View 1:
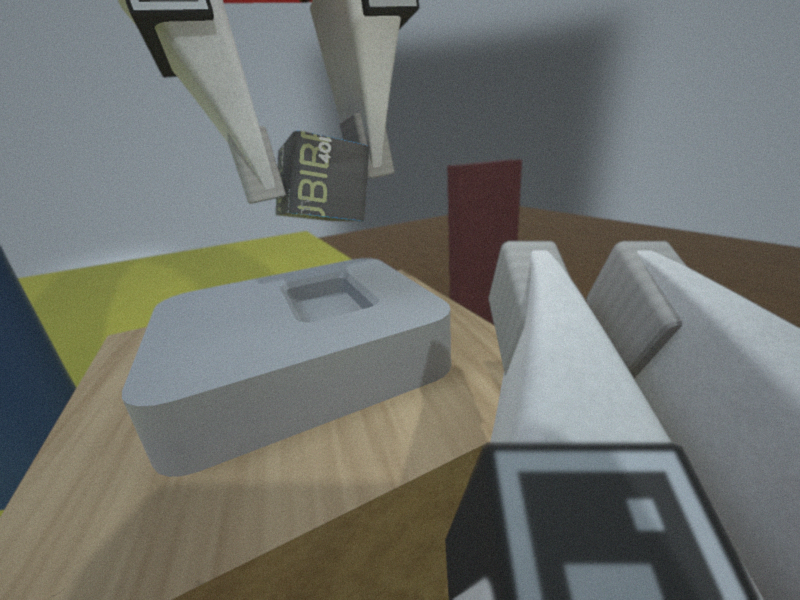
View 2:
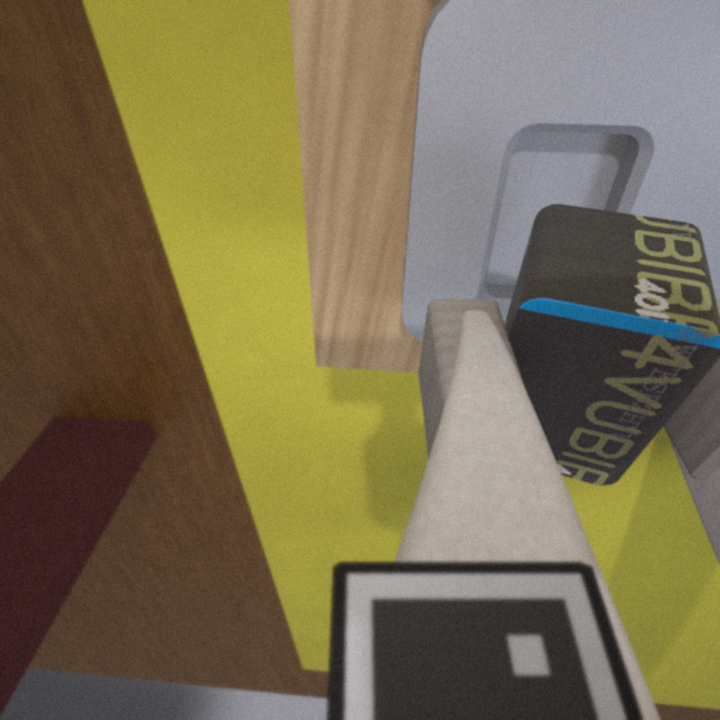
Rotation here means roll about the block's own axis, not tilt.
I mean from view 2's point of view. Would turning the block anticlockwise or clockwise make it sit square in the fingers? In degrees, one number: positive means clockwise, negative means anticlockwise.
+2

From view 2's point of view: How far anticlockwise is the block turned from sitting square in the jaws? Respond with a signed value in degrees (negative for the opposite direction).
+2
